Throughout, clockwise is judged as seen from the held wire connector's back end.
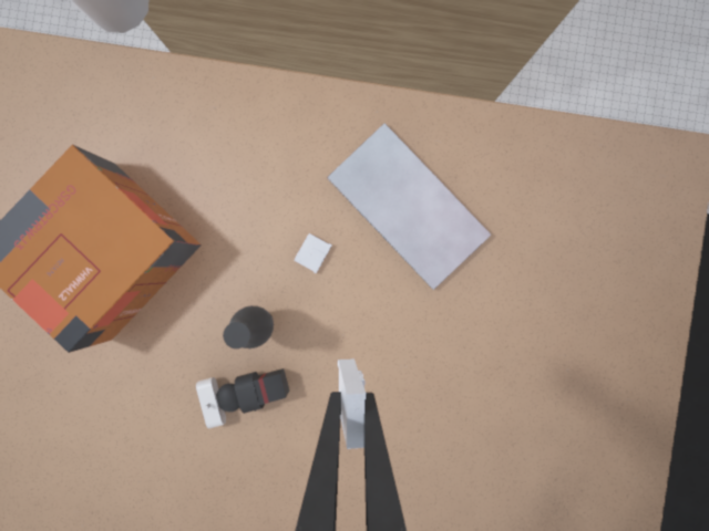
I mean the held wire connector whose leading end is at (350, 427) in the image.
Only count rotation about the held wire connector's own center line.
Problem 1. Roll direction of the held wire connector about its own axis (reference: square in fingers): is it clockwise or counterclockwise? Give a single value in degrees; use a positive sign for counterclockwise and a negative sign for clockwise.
8
